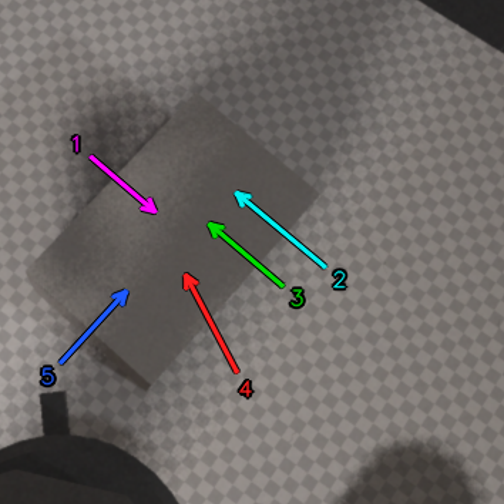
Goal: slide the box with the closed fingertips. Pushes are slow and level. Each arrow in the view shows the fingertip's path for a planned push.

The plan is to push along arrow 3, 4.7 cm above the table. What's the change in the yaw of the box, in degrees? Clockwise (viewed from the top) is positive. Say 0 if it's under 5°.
-20
